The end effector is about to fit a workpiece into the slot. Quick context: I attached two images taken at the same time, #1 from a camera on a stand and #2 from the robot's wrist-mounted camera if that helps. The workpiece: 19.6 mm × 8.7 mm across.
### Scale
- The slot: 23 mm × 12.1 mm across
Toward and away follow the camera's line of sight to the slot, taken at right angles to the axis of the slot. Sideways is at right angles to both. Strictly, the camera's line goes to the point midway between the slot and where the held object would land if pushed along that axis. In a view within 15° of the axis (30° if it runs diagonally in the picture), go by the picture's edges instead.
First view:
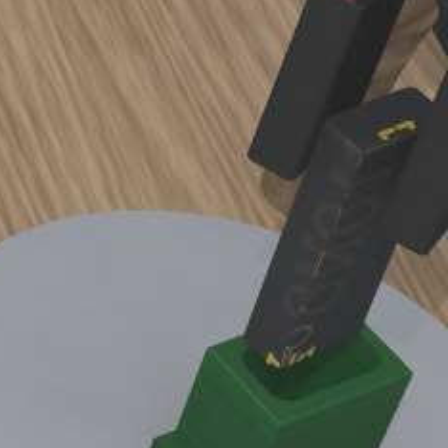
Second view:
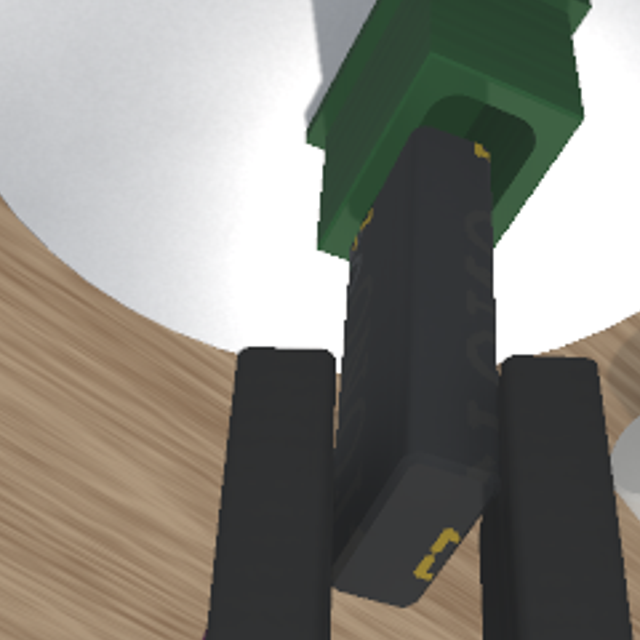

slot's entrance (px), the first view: (311, 358)
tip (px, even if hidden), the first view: (301, 335)
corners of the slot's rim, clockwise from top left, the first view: (232, 353), (340, 313), (389, 363), (281, 406)
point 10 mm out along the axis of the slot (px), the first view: (330, 314)
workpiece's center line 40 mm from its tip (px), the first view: (375, 147)
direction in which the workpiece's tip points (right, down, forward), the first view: [-0.15, 0.76, 0.63]
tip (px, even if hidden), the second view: (418, 201)
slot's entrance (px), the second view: (445, 187)
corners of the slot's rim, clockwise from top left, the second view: (443, 85), (547, 129), (447, 278), (349, 242)
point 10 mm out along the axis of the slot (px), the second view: (446, 244)
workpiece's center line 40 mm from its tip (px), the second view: (411, 486)
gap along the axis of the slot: 3.0 mm
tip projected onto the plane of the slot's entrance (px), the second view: (418, 184)
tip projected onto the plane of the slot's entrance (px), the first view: (295, 348)

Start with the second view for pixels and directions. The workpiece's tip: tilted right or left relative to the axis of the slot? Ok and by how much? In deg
right, 1 degree

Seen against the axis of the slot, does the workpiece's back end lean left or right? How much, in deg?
left, 1 degree

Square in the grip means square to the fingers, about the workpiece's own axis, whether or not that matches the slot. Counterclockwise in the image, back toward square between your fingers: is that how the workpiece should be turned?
Yes

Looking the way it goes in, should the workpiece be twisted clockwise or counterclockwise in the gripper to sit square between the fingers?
It should be twisted counterclockwise in the gripper.

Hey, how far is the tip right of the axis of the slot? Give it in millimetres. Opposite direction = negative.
-2.9

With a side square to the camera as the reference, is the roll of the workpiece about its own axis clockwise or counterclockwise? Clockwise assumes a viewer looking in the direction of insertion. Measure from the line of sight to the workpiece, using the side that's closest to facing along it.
clockwise

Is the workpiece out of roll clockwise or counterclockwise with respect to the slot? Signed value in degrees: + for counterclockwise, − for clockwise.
3

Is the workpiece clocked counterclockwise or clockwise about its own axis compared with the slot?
counterclockwise

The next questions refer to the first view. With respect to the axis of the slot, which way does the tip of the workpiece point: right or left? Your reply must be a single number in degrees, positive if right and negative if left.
1

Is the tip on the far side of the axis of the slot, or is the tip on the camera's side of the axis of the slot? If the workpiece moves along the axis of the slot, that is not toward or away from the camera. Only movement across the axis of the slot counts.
far side
